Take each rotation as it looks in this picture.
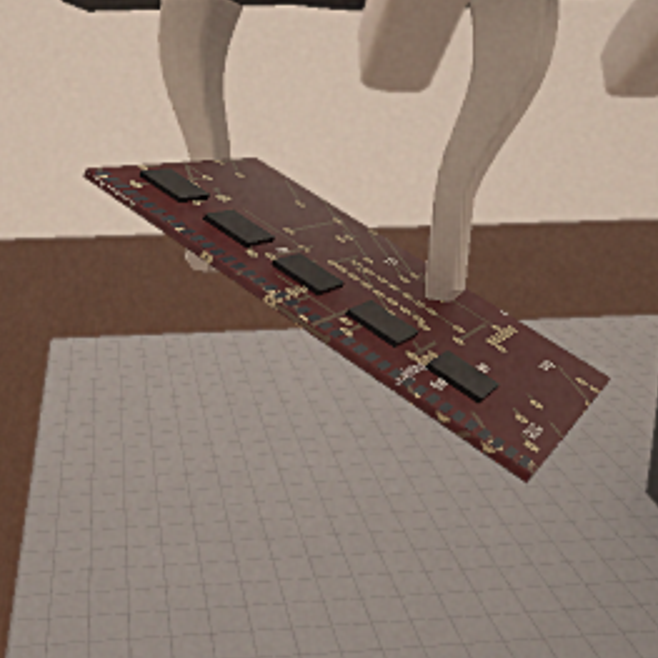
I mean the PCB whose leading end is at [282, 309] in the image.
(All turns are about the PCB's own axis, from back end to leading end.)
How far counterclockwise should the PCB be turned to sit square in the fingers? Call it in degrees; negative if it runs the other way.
26
